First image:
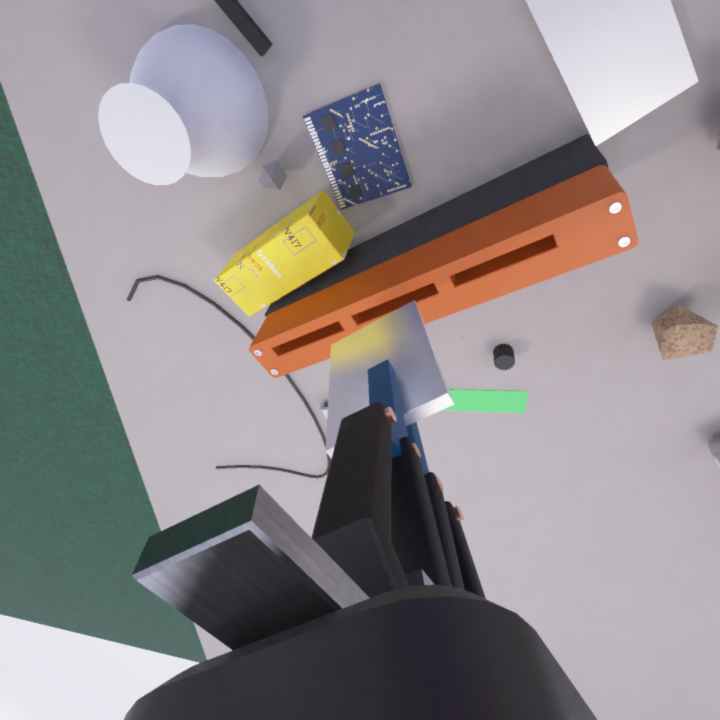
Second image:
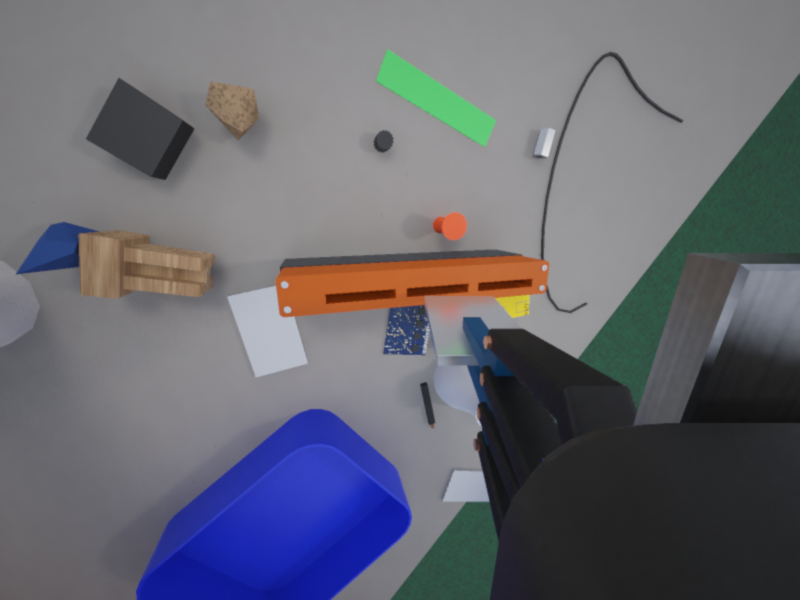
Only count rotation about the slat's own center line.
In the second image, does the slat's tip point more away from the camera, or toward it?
away
